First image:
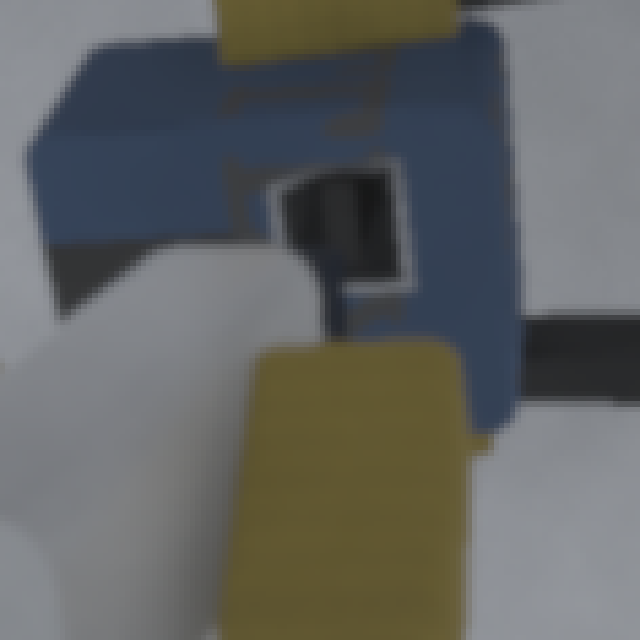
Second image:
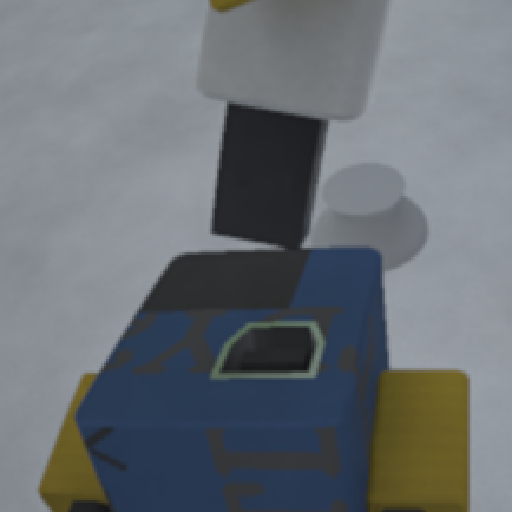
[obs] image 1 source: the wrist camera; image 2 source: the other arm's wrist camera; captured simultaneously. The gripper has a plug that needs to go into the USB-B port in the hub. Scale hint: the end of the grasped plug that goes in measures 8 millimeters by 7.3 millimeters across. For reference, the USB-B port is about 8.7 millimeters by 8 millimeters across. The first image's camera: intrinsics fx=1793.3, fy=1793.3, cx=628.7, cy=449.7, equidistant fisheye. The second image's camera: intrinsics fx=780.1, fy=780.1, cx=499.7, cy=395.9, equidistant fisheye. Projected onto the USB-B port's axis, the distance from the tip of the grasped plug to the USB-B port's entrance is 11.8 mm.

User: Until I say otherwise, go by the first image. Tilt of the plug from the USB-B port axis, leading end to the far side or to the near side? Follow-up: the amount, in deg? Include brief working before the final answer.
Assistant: Leading end at (291, 307)
30 mm back along its center line: (124, 485)
If it were straight, that would be at (209, 612)
The difference has a component of 88.9 px to the near side
At about 16.02 px/mm, that's 88.9 / 16.02 = 5.5 mm
Its rear end leans asin(5.5 / 30) = 11° that way, so its leading end points to the far side
So: far side, 11°
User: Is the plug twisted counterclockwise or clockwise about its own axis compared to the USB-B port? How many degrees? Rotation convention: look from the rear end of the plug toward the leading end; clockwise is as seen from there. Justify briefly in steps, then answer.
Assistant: Across its leading end, its midline runs from (286, 246) to (295, 368)
Matched to the USB-B port, that would run from (286, 246) to (296, 368)
So it's rolled about 1° clockwise
So: clockwise, 1°
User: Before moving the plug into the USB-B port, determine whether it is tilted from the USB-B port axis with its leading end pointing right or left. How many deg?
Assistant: right, 10°
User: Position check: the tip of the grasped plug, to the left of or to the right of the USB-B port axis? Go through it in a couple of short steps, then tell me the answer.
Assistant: Leading end at (291, 307), USB-B port at (340, 229)
Gap along the axis ≈ 11.8 mm
Pushed straight in, it lands at (315, 222)
Its miss has a component of 25.7 px left
Scale that way ≈ 14.56 px/mm
Offset = 25.7 / 14.56 = 1.8 mm
So: left
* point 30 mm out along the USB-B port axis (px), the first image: (276, 483)
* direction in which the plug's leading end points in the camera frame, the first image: [0.09, -0.35, 0.93]
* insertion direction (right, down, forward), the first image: [-0.02, -0.56, 0.83]
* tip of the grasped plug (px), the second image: (264, 229)
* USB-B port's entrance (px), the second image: (272, 349)
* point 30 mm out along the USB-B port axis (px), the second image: (227, 32)
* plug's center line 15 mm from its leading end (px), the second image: (291, 63)
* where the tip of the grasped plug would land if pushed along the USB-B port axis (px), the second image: (281, 339)
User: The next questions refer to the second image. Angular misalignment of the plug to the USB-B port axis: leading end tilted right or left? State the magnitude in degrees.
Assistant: left, 15°
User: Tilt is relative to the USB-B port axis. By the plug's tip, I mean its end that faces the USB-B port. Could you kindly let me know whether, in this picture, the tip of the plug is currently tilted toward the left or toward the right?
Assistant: The tip is tilted toward the left.
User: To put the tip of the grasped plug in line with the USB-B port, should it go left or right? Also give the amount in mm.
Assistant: left, 1.1 mm
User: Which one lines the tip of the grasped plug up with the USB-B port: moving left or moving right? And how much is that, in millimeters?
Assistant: left, 1.1 mm
